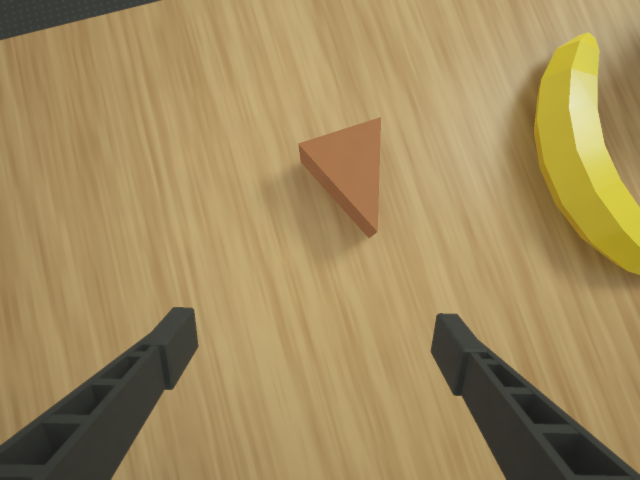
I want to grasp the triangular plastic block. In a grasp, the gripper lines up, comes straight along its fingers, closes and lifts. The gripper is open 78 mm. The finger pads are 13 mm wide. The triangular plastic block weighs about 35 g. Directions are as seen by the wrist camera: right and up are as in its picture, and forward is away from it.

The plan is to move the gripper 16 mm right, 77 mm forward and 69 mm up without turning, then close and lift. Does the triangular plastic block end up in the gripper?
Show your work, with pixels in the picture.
Open fingertips: [278, 171] and [411, 174]
Their height above the table: 13 mm
Way in: clear.
The fingers overlap it by 18 mm from their tips.
Width at the pads: 38 mm
Once gripped, the pads press on it about 20° from head-on.
Weight: about 35 g
Center of mass: [349, 171]
The pads can hold that.
Answer: Yes

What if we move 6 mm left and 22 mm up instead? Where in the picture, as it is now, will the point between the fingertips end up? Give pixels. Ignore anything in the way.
[298, 264]

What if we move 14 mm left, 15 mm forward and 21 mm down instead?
[279, 374]

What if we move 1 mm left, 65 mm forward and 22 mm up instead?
[315, 254]

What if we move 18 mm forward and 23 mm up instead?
[316, 256]

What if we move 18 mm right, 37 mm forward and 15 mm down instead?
[355, 339]

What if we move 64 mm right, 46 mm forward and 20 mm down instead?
[449, 343]

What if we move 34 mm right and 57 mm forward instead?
[382, 297]

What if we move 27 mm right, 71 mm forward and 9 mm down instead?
[365, 308]
